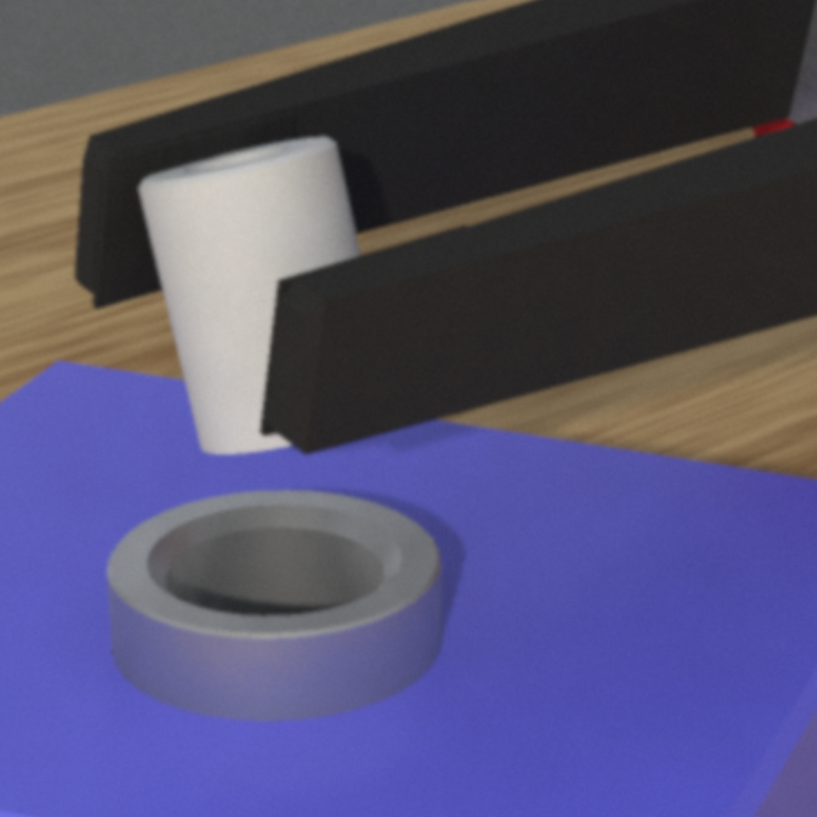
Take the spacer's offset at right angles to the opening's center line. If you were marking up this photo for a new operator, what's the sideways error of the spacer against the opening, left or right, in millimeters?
Right, 3 mm

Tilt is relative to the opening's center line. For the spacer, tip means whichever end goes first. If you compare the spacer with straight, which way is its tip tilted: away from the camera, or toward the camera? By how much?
Toward the camera, 13 degrees

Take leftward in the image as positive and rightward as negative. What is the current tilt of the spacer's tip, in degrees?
-11°

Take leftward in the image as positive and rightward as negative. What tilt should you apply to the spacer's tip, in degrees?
11°
